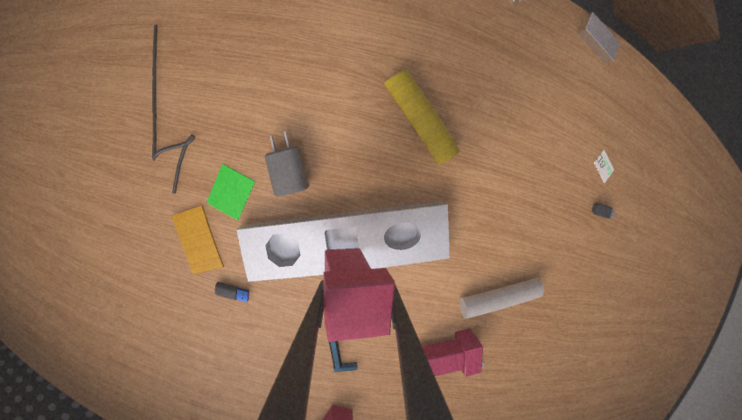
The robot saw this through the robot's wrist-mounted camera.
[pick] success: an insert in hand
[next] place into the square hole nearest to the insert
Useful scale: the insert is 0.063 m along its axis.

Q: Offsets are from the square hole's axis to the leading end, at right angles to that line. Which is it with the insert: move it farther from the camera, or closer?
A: Move it closer to the camera, 3.6 mm.

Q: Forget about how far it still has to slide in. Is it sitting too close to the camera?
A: No

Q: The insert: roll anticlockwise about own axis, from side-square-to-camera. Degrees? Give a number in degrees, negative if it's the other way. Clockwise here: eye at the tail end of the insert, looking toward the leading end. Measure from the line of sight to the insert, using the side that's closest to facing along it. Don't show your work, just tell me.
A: -18

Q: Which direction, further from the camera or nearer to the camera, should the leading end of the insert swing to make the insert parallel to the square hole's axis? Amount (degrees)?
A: further, 5°

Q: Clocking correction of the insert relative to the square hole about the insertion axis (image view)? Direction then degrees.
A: CCW 8 deg

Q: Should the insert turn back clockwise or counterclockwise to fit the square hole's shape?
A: counterclockwise

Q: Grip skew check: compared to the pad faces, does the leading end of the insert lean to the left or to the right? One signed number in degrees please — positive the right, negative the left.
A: -12

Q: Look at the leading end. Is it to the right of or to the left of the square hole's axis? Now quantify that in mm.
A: right, 1.2 mm

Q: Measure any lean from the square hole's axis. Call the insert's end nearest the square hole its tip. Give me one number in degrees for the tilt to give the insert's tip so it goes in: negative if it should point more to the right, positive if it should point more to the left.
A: -10°

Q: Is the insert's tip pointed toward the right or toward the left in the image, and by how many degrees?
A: Toward the left, 10°
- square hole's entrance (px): [342, 243]
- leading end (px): [342, 265]
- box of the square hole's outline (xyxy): [324, 226, 359, 260]
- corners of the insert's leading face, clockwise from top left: [324, 249], [360, 247], [359, 280], [325, 282]
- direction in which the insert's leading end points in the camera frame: [-0.23, -0.28, 0.93]
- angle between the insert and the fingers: 14°

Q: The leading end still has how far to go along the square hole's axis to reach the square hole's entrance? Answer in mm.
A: Can't tell exactly from this far: roughly 33 to 60 mm. A closer look would help.
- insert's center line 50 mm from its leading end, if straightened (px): [341, 295]
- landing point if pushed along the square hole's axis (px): [343, 247]
